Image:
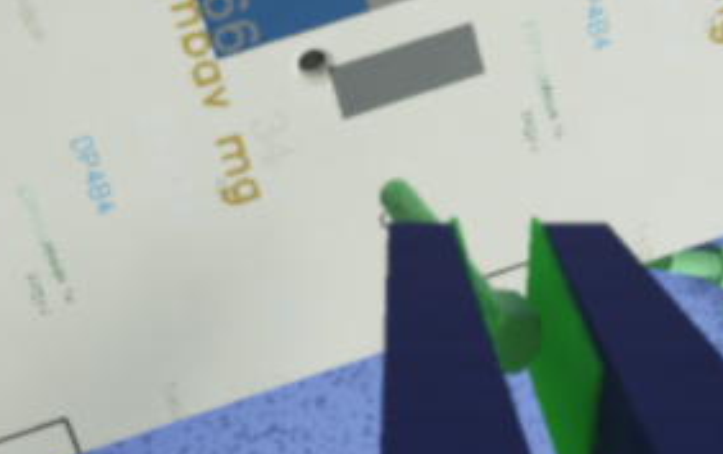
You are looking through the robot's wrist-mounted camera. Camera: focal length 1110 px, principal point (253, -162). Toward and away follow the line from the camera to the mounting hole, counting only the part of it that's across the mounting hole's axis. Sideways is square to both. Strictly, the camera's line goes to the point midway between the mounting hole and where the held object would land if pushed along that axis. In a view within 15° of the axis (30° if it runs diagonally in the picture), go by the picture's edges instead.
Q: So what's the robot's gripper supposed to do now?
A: Tilt the held screw's rear end 9 degrees left and 4 degrees towards the camera, pivoting on its tip. Move the held screw 3.1 mm left and 2.2 mm towards the camera. Then push it straight in.

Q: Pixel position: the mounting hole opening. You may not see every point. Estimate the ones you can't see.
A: (313, 66)

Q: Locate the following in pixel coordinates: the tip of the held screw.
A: (394, 193)

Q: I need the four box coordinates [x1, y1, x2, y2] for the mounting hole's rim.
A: [297, 51, 329, 80]

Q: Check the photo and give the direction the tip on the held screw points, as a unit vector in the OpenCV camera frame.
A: [-0.29, -0.23, 0.93]

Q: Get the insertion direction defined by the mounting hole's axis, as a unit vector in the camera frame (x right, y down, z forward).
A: [-0.12, -0.23, 0.97]

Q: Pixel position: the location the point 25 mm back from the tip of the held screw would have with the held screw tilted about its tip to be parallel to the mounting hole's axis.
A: (464, 348)

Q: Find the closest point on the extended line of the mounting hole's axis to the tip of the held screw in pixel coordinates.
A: (362, 188)

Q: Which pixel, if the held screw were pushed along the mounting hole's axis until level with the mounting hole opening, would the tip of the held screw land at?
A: (340, 70)
